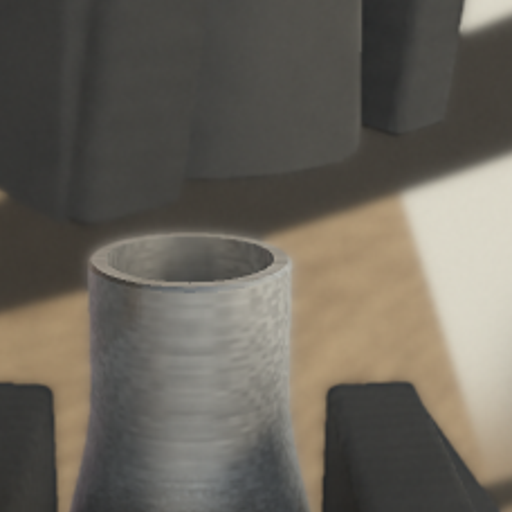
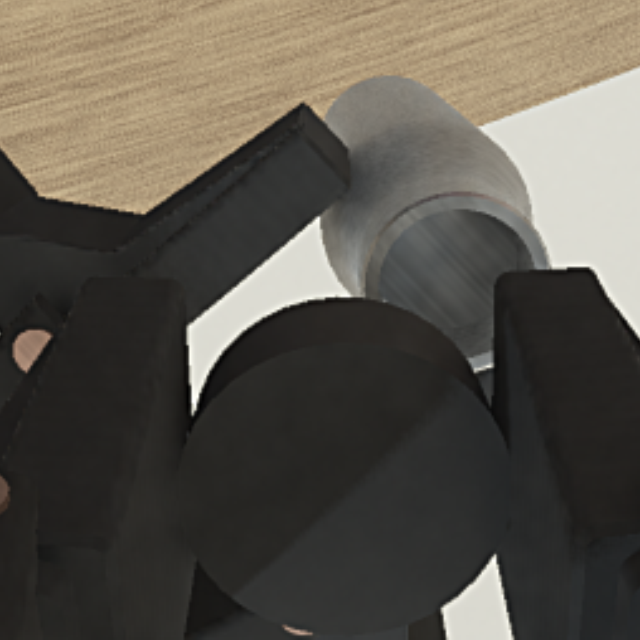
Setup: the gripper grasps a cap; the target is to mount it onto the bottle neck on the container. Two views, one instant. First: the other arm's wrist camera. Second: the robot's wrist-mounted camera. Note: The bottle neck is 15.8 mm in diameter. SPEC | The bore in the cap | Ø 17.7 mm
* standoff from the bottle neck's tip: 11.1 mm
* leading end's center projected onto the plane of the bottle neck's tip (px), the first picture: (190, 312)
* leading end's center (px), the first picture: (190, 147)
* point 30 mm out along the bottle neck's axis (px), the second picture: (513, 397)

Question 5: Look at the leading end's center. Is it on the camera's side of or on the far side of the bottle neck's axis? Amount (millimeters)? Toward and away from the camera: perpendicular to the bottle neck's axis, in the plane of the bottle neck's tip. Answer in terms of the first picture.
camera's side, 13.1 mm

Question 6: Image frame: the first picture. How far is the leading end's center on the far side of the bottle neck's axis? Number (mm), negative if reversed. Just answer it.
-13.1
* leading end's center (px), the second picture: (341, 431)
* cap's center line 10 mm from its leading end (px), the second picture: (344, 480)
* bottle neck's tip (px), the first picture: (189, 257)
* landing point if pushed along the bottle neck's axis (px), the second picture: (338, 387)
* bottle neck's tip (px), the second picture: (457, 285)

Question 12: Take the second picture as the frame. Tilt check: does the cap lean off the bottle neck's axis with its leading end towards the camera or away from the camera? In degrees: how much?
0°
